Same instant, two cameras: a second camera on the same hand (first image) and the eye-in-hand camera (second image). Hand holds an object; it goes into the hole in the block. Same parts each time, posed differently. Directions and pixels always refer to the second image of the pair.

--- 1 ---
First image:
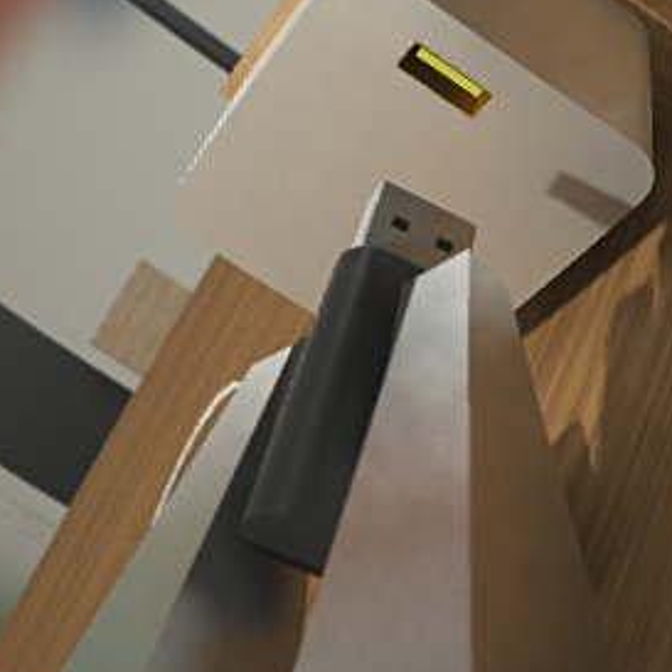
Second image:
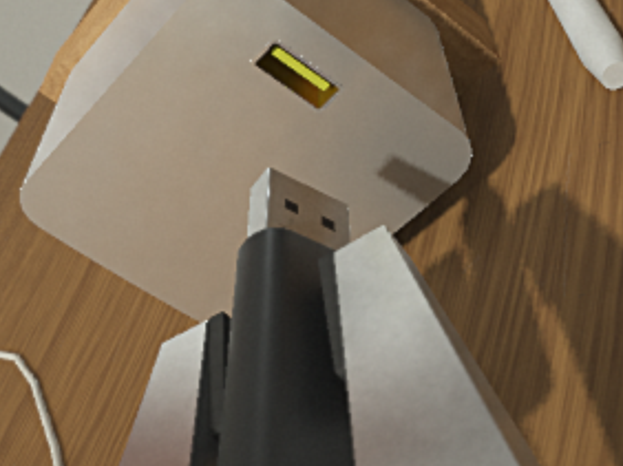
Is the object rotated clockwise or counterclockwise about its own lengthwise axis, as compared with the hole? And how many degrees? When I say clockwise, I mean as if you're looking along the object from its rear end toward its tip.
Counterclockwise, 7.9 degrees
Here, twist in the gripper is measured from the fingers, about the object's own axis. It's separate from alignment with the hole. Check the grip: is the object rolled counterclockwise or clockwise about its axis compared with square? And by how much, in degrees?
Counterclockwise, 24.3 degrees
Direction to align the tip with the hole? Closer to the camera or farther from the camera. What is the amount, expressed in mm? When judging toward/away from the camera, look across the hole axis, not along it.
Closer, 5.2 mm
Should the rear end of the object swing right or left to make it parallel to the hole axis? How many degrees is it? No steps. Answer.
0.0 degrees
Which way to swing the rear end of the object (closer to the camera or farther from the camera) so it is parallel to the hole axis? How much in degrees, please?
0.0 degrees
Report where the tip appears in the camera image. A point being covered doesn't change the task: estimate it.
[299, 196]

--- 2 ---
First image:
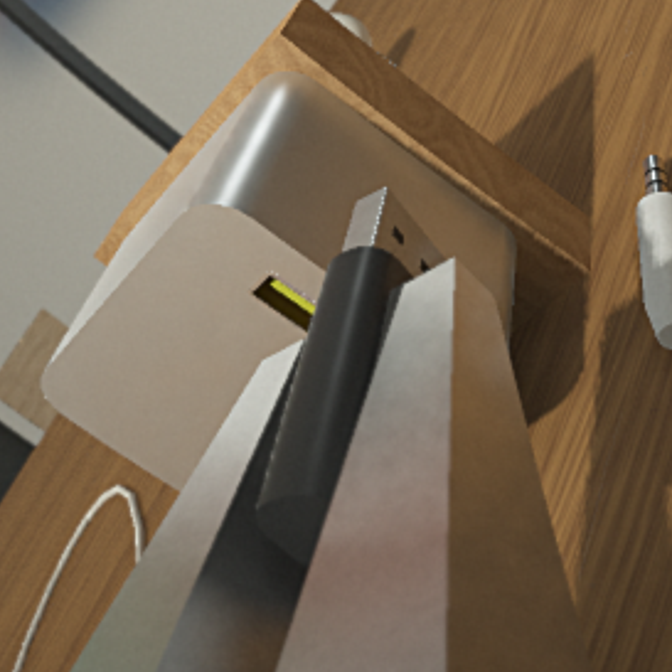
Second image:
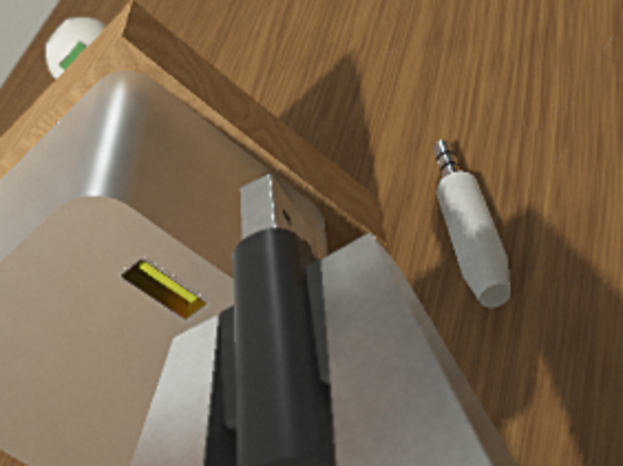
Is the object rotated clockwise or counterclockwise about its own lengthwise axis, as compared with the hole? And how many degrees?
Clockwise, 16.6 degrees
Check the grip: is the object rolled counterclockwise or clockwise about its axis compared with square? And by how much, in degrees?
Clockwise, 4.8 degrees
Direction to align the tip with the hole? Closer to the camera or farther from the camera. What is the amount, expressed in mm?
Farther, 16.7 mm
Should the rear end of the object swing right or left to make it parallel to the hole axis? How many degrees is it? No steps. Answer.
Left, 1.5 degrees
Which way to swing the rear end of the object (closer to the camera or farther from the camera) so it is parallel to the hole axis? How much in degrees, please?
Farther, 1.2 degrees
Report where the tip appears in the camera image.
[278, 212]

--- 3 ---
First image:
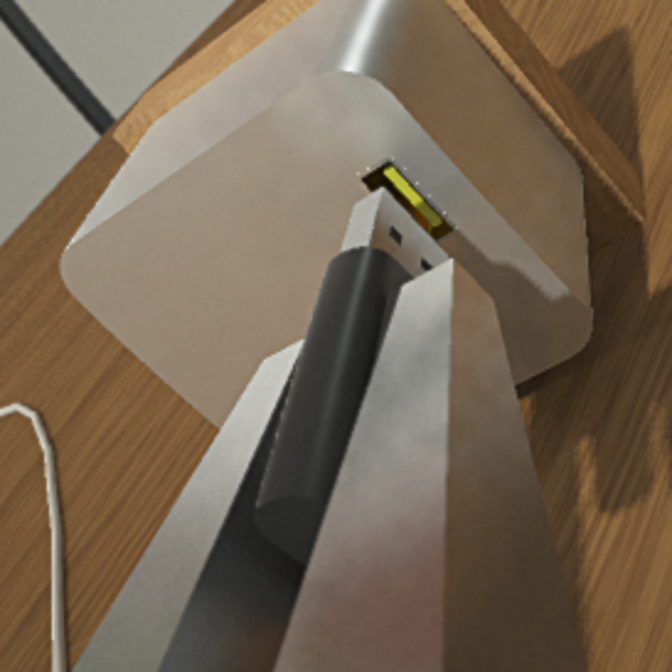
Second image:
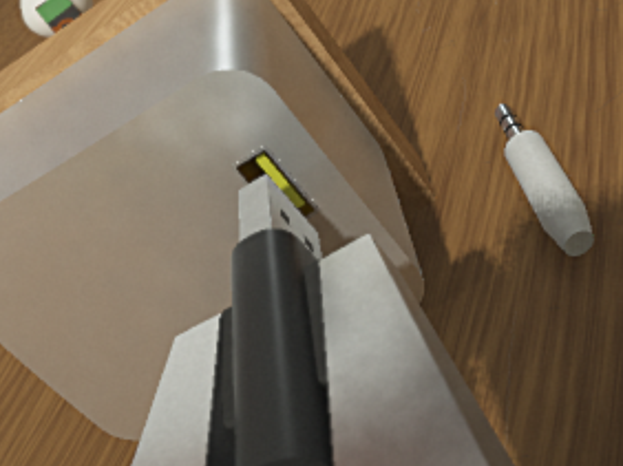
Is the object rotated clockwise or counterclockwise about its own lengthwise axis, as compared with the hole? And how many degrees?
0.0 degrees
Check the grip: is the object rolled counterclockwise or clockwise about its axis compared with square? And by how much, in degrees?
0.0 degrees
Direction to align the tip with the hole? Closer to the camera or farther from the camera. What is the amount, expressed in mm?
0.0 mm
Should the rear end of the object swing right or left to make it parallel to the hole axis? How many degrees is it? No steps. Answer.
0.0 degrees
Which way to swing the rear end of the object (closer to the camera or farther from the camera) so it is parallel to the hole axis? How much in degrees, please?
0.0 degrees
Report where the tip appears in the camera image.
[278, 212]

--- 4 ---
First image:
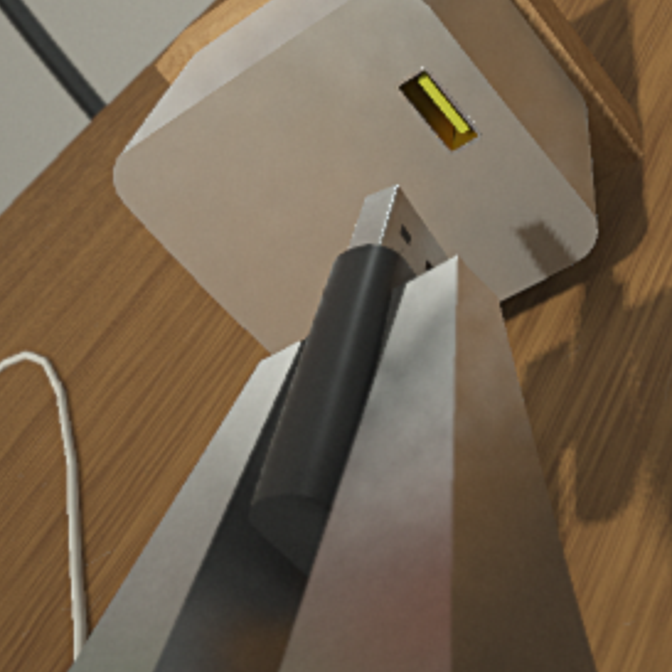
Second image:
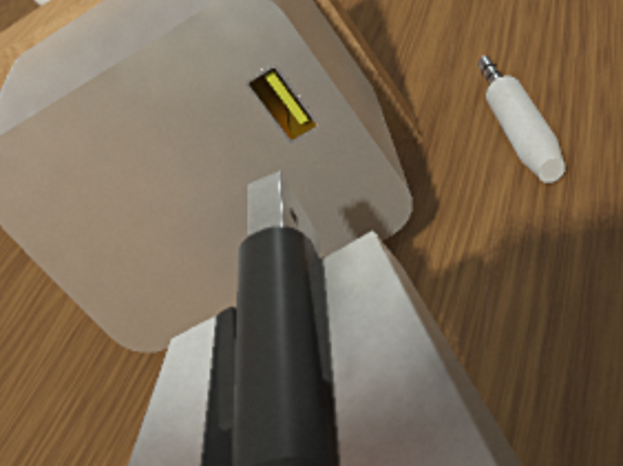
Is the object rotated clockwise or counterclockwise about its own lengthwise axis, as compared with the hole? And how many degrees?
Clockwise, 7.1 degrees
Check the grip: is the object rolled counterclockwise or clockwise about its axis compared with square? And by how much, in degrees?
Clockwise, 8.8 degrees
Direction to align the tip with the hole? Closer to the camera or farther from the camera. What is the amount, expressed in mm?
Closer, 2.2 mm
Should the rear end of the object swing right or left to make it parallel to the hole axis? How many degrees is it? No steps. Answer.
Right, 2.0 degrees
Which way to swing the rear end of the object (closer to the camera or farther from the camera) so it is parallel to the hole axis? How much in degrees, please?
Closer, 0.2 degrees
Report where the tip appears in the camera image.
[284, 210]

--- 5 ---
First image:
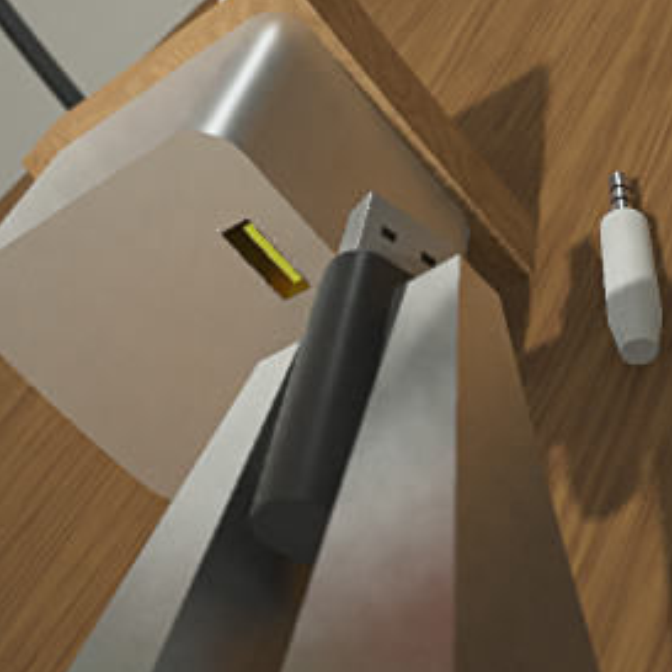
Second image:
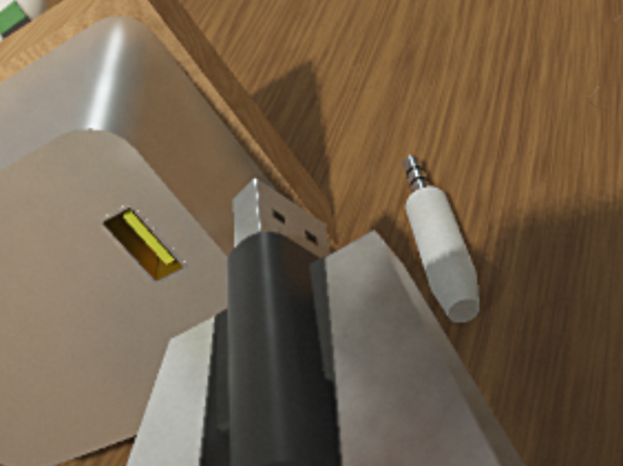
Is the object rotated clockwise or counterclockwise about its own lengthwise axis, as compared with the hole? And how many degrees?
Counterclockwise, 16.9 degrees
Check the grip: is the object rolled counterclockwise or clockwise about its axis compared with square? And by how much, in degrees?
Counterclockwise, 14.9 degrees
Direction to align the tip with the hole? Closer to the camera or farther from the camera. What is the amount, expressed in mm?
Farther, 7.0 mm
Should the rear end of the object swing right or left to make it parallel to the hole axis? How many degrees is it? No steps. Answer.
0.0 degrees
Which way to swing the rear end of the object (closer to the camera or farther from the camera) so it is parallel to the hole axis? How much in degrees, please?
0.0 degrees
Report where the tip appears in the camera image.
[279, 211]
